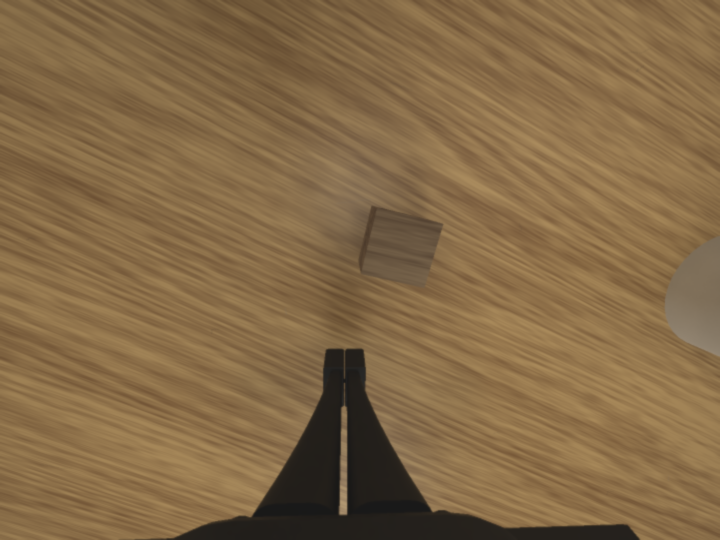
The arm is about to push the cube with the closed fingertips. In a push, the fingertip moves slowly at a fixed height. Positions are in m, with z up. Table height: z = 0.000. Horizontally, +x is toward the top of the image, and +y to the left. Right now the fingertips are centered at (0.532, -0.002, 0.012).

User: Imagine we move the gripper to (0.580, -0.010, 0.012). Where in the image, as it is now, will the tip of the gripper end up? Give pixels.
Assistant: (362, 257)

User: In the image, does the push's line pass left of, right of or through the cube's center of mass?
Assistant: Left of it

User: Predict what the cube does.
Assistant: It slides, and turns clockwise by about 30° (seen from above).

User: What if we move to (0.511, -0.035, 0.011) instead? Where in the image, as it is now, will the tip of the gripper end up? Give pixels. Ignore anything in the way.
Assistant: (417, 406)
